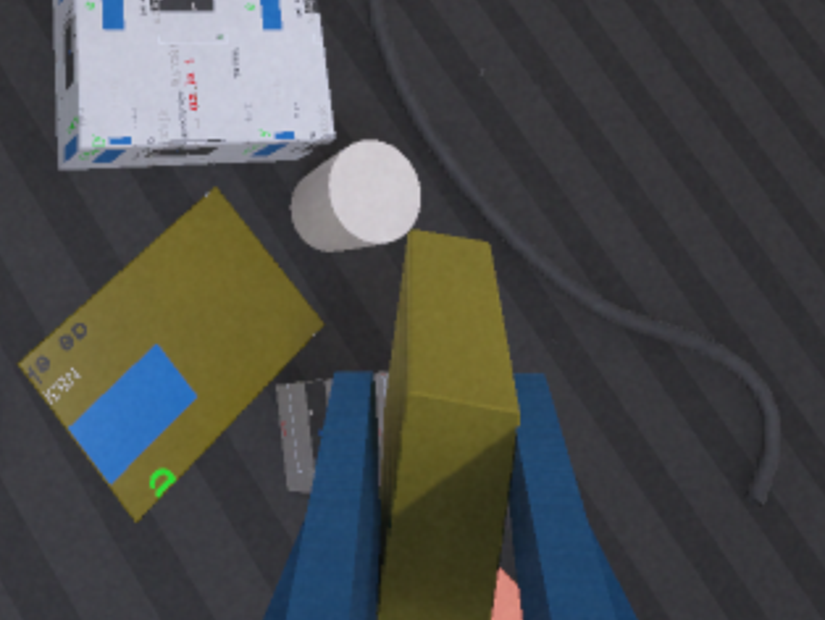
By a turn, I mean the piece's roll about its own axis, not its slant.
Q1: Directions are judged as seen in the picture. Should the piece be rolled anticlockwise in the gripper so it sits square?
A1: Yes
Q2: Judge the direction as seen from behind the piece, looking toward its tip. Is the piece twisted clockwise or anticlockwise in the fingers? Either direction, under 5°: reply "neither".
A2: Clockwise
